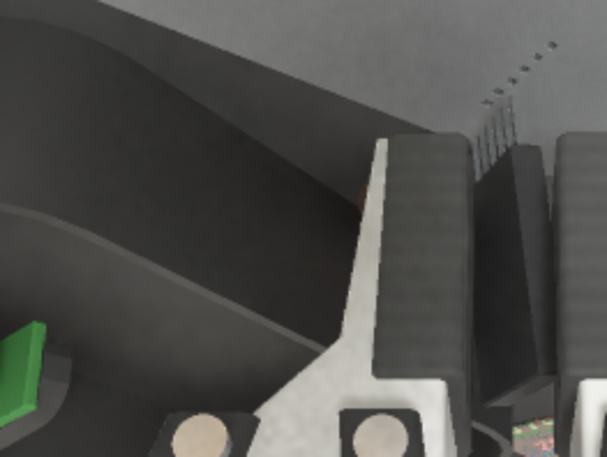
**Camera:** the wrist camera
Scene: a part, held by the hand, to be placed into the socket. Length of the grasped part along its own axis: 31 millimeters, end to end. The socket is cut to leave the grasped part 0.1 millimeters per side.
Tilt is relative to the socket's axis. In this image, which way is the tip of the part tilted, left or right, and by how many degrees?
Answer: Left, 7 degrees
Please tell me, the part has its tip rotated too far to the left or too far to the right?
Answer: Too far to the left.
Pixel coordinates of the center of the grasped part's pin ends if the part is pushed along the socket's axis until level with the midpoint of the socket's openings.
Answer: [492, 96]
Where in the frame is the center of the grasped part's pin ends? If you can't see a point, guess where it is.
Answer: [492, 121]
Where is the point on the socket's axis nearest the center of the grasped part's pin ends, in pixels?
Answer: [517, 101]
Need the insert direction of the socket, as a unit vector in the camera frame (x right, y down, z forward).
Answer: [0.00, -0.86, 0.51]
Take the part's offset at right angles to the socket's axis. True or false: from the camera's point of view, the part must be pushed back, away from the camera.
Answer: False
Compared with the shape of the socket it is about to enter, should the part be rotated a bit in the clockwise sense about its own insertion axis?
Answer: Yes
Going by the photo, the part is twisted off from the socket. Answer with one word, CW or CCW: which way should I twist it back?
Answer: CW
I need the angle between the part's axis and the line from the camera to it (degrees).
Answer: 65
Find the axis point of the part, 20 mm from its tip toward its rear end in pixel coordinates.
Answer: [512, 288]
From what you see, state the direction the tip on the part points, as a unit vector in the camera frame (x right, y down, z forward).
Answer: [-0.11, -0.94, 0.33]
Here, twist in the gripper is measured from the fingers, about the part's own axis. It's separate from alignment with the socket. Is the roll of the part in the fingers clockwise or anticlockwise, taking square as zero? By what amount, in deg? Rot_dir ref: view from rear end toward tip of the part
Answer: 22° clockwise
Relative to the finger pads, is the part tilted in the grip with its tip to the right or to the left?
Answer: left
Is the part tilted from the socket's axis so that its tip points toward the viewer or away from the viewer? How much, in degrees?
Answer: 11° toward
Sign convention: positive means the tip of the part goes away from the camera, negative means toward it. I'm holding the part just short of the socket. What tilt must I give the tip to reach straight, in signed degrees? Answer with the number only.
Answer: 11
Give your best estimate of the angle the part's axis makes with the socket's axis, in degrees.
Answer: 13
